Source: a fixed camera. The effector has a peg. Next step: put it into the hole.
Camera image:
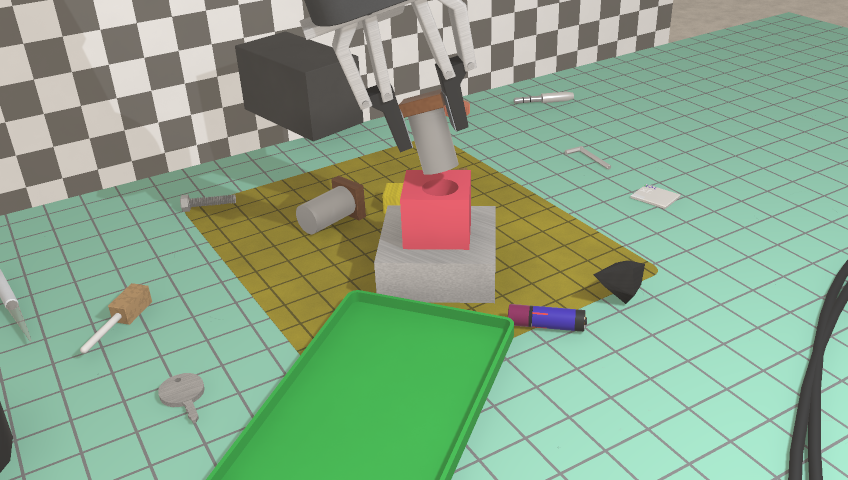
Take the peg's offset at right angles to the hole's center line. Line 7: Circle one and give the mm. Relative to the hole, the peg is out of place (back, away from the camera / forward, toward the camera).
Back, away from the camera, 4 mm
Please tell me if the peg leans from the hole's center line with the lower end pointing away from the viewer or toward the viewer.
Toward
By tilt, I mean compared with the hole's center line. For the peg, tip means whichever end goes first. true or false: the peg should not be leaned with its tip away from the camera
false
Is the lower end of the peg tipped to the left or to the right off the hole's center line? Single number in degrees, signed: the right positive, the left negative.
13
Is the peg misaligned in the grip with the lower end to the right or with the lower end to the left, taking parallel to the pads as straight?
Left
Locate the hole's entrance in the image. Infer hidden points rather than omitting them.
[440, 187]
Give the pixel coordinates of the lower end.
[441, 168]
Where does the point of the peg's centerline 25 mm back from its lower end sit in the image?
[431, 133]
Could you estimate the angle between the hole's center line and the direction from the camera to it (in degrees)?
63
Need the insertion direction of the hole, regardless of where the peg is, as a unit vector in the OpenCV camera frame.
[0.04, 0.86, 0.52]
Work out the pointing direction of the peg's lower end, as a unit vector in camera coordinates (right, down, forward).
[0.27, 0.93, 0.27]
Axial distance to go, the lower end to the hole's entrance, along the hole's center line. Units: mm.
12 mm
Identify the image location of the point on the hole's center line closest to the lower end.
[439, 171]
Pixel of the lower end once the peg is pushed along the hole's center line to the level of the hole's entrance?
[441, 184]
